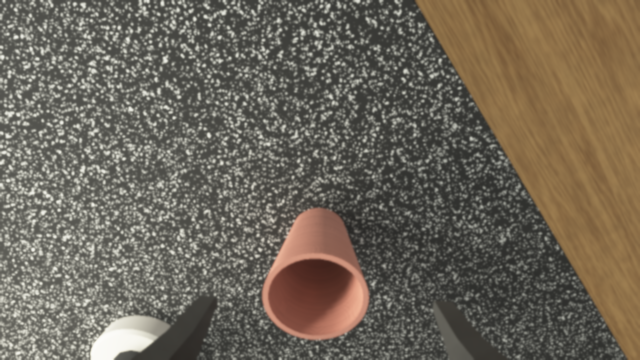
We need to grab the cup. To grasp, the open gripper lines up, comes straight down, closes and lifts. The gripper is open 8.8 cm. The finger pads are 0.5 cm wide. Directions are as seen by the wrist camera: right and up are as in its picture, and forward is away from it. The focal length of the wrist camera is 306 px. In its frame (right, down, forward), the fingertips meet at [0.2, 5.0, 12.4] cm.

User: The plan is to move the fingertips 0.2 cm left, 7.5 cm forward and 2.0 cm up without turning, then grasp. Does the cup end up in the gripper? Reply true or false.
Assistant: false
